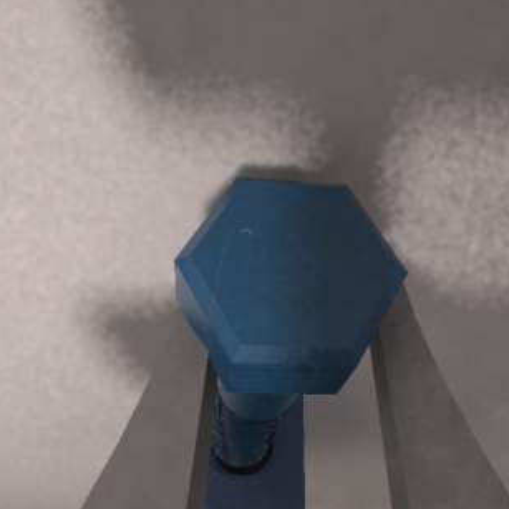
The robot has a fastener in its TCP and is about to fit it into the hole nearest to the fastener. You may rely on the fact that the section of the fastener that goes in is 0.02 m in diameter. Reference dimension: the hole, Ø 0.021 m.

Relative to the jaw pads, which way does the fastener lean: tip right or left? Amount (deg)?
Left, 8°
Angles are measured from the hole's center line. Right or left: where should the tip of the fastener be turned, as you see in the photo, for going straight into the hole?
right
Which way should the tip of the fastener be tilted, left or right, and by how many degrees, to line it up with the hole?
Right, 8 degrees
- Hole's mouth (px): [243, 443]
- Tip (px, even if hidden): [240, 436]
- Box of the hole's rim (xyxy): [212, 412, 273, 474]
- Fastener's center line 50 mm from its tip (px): [253, 396]
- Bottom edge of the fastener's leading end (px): [239, 465]
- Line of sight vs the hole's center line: 12°
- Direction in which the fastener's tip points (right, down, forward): [-0.15, 0.42, 0.90]
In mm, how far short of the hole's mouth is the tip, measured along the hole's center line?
Unclear when looking along the axis: about 0 to 14 mm. A look from the side would settle it.
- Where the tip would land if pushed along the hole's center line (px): [243, 442]
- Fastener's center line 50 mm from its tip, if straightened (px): [224, 395]
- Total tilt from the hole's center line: 8°
